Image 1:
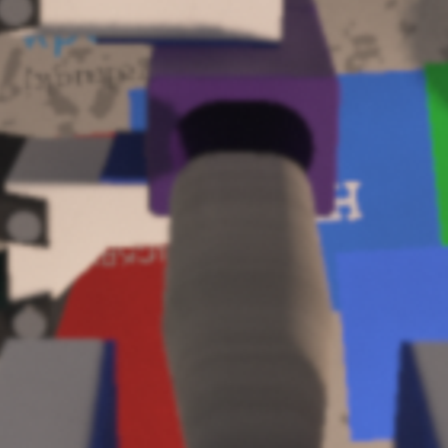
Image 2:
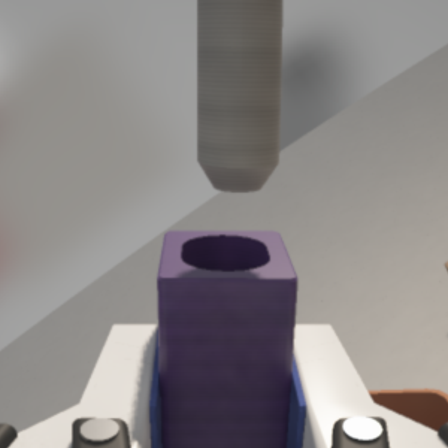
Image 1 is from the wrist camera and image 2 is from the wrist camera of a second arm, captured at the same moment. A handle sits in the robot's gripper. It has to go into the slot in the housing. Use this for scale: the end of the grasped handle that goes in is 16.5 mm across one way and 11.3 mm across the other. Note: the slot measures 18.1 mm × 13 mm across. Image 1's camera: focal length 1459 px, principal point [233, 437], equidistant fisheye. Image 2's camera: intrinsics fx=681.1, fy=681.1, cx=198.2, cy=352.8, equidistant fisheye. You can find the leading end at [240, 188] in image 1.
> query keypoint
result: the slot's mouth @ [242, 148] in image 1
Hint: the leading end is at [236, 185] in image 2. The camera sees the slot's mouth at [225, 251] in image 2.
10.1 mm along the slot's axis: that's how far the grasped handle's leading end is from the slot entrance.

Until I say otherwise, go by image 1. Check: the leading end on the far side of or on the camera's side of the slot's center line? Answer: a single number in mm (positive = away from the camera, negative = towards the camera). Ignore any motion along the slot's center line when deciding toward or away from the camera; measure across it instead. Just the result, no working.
2

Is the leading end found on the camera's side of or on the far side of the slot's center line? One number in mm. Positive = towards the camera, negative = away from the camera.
-2

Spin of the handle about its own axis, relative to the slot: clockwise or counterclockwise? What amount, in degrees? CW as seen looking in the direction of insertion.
0°
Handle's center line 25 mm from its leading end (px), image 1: [245, 271]
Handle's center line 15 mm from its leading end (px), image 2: [238, 80]
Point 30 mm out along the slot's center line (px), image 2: [227, 45]
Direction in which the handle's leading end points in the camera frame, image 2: [0.00, 0.90, 0.44]
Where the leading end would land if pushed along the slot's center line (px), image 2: [235, 252]
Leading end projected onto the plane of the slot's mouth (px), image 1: [238, 160]

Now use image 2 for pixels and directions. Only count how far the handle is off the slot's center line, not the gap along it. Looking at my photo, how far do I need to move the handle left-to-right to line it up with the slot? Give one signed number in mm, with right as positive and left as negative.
-2 mm
